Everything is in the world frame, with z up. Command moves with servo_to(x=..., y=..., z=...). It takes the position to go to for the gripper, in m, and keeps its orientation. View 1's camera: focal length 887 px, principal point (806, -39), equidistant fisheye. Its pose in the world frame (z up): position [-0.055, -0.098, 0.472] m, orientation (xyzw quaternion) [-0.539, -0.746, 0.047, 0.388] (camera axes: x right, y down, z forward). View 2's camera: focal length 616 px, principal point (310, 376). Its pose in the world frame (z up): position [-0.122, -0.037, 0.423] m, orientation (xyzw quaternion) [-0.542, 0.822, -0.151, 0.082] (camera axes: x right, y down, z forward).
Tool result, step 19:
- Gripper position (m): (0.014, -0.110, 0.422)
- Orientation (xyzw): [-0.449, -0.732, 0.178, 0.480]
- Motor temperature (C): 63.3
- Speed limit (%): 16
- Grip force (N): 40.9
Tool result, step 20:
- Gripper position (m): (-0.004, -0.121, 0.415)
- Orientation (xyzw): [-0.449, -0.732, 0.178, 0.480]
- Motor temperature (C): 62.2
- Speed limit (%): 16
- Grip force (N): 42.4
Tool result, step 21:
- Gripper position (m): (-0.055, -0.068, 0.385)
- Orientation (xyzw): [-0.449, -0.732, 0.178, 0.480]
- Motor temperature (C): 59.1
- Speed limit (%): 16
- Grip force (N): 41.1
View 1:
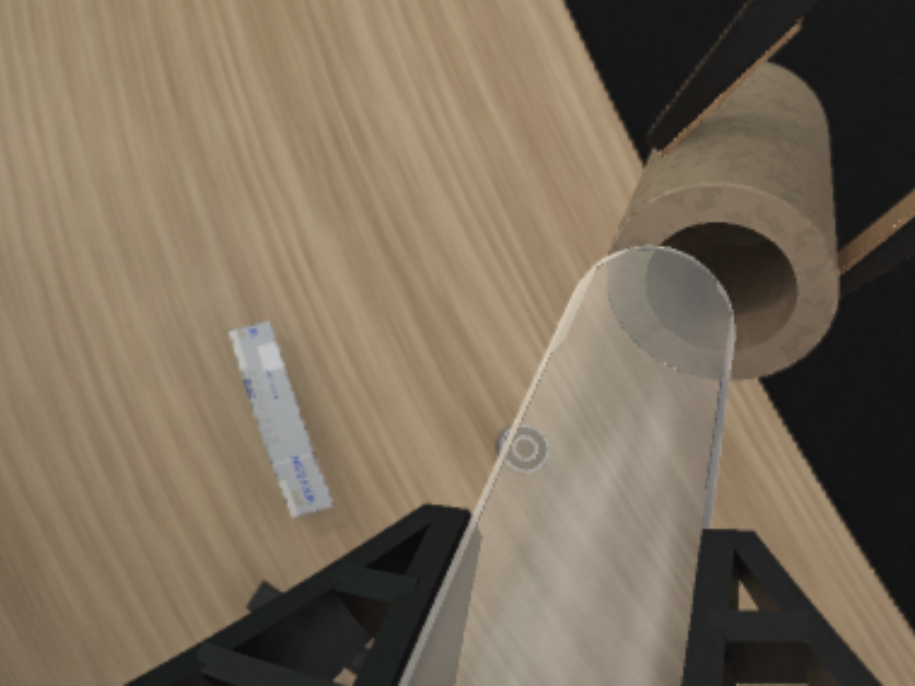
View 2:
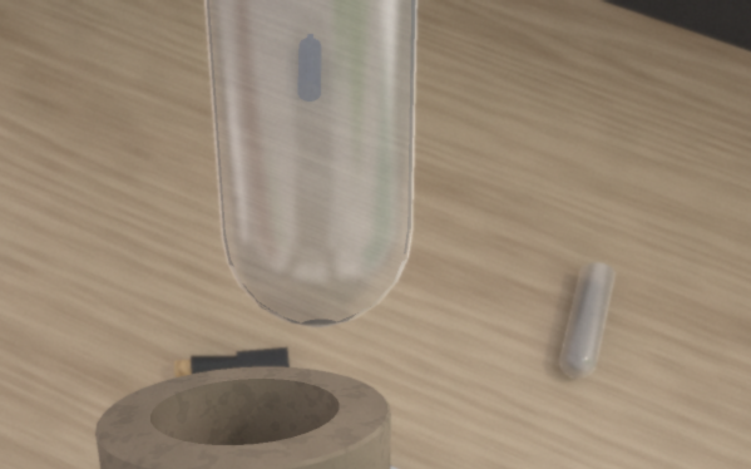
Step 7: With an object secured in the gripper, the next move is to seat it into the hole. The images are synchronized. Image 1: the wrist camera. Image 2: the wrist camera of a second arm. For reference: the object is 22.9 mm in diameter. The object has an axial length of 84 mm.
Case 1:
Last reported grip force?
41.1 N
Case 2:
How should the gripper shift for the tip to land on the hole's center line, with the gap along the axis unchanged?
servo_to(x=-0.052, y=-0.059, z=0.385)
